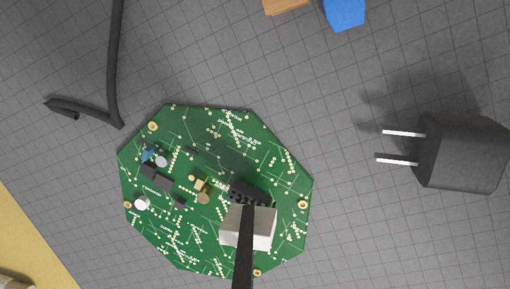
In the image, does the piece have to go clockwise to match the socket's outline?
Yes.
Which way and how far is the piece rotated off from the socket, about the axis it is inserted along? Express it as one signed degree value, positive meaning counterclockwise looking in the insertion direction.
+25°
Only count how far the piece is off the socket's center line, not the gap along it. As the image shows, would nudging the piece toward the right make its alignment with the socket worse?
Yes
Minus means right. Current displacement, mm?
-5 mm
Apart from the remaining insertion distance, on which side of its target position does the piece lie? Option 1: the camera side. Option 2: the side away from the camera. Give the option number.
1
